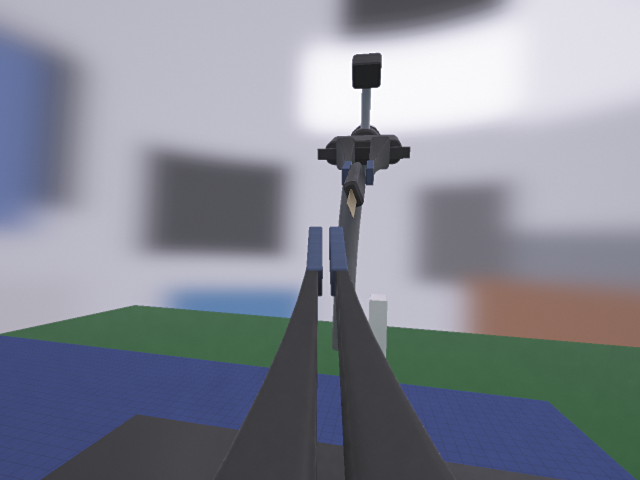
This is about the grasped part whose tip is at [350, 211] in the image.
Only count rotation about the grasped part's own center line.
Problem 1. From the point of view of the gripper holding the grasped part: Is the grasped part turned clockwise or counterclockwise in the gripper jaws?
Clockwise
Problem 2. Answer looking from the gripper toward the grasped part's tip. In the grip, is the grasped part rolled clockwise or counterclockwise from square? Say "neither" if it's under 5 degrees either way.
Clockwise
